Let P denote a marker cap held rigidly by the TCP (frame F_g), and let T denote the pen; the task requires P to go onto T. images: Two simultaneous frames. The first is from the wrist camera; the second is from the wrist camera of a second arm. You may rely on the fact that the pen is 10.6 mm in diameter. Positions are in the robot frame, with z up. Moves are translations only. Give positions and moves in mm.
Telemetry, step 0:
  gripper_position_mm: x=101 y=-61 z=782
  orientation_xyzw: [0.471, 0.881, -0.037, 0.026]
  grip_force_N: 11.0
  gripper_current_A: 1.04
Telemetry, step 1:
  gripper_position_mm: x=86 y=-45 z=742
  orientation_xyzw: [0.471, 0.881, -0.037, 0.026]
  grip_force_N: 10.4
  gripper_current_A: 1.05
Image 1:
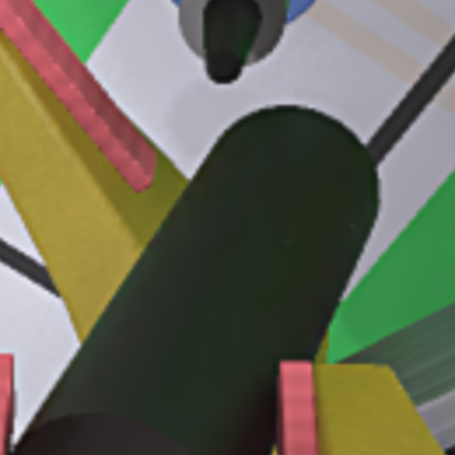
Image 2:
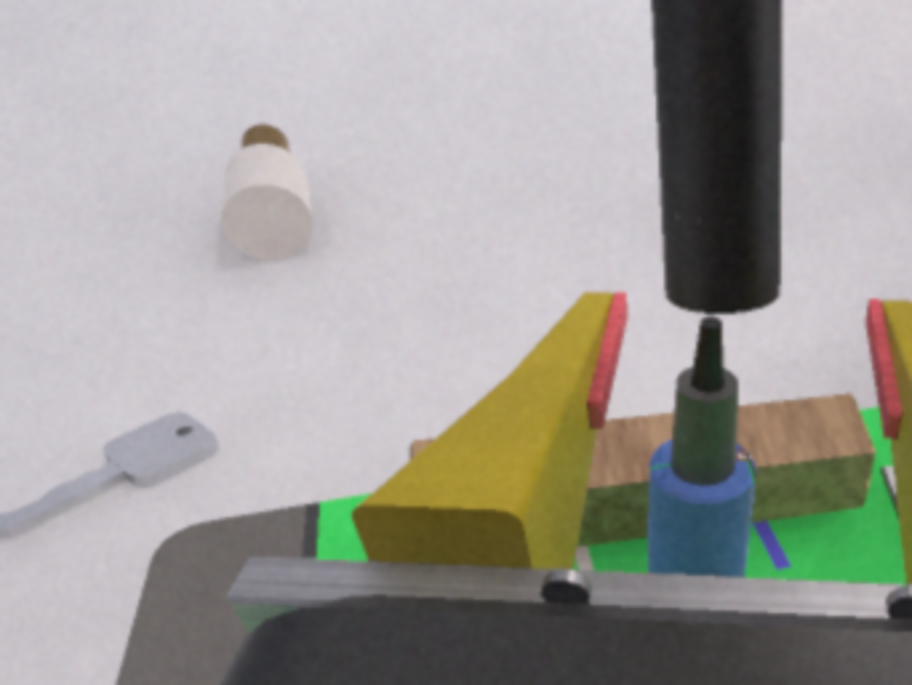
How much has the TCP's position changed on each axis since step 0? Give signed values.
x=-15 y=16 z=-40

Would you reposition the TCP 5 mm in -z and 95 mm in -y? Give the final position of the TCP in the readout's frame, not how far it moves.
x=86 y=-140 z=737
